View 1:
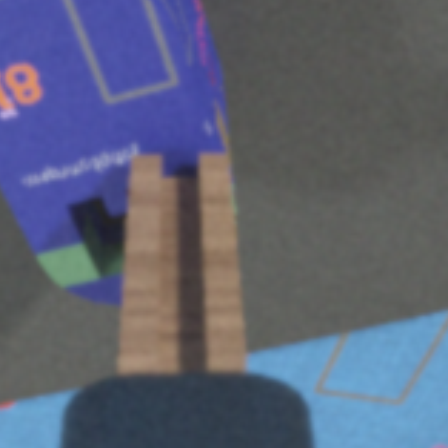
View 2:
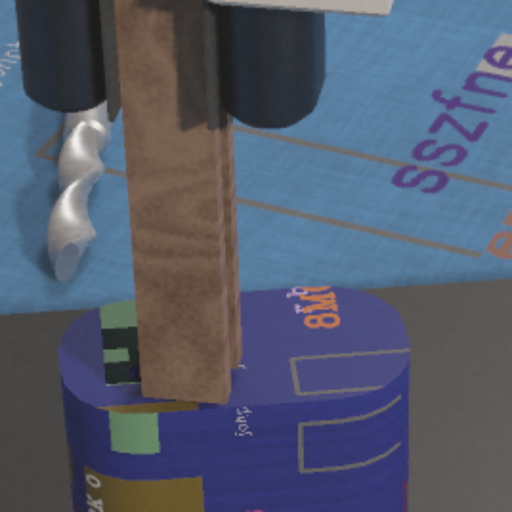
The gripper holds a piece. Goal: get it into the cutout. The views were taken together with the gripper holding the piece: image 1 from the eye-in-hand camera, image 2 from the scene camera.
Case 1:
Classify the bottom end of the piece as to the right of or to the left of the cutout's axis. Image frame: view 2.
right
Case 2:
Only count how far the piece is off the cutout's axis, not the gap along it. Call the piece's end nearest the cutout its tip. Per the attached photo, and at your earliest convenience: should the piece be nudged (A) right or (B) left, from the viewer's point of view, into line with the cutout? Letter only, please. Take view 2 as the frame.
B
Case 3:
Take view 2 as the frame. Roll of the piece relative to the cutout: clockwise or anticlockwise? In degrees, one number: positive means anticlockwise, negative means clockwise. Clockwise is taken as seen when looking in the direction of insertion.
-15.8
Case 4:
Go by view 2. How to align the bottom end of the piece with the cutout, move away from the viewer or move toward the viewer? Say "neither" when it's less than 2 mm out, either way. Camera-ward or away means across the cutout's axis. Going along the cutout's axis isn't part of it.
away
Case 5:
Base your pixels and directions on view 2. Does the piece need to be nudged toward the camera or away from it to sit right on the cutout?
Away from it
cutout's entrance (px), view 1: (129, 231)
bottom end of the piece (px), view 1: (180, 193)
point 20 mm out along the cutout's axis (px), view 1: (123, 336)
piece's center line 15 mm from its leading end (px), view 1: (181, 269)
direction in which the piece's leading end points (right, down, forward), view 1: [-0.01, -0.70, 0.71]
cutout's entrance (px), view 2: (151, 352)
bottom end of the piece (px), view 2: (192, 375)
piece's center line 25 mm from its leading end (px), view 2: (184, 228)
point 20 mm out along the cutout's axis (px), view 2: (143, 237)
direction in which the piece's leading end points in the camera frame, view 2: [-0.03, 0.77, 0.63]
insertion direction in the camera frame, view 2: [-0.03, 0.77, 0.63]
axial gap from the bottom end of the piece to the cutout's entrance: 2.0 mm
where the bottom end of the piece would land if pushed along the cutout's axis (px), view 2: (193, 386)
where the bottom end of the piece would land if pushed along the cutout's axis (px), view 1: (180, 184)
